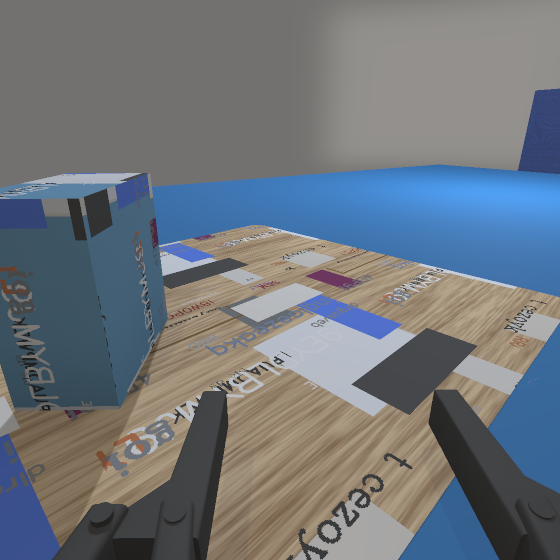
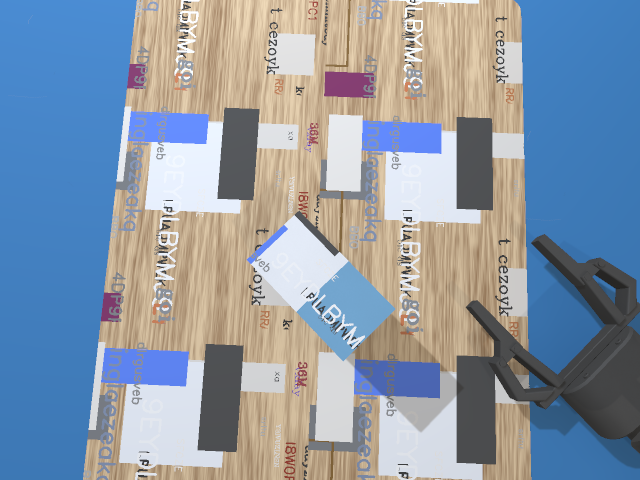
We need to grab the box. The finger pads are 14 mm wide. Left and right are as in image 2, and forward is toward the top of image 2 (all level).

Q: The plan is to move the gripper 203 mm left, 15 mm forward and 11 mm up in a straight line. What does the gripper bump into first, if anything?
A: The box
